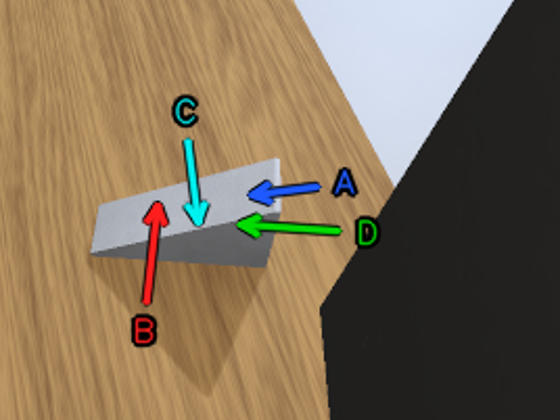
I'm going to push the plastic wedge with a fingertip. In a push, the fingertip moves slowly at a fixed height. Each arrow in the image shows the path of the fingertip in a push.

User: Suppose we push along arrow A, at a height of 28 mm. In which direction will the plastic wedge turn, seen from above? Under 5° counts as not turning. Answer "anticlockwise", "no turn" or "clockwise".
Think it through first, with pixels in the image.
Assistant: The push goes from (317, 186) to (252, 195).
In the image, it goes mostly left.
The center of mass is at (206, 220). Projected to the push's height, it's at (207, 205).
The push's line passes through the center of mass.
Pushing left, through the center of mass, slides it with almost no turn.
Answer: no turn
